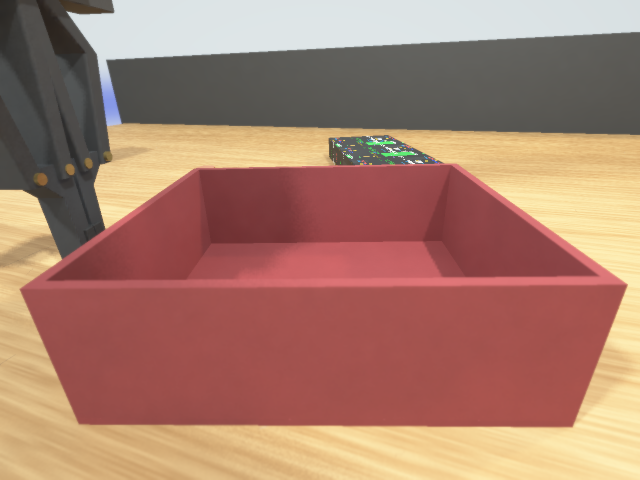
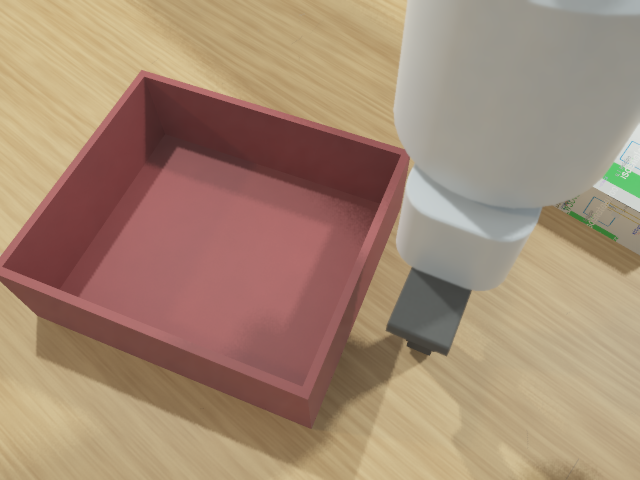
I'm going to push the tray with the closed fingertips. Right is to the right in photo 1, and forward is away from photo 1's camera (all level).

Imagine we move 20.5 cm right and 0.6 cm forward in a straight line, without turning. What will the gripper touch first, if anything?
The tray
